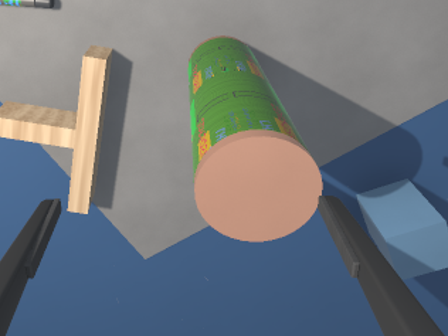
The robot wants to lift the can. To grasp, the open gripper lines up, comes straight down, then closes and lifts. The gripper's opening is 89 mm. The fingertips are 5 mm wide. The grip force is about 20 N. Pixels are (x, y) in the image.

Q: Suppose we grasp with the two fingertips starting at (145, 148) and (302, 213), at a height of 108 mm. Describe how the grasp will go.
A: It slips out as the fingers close.
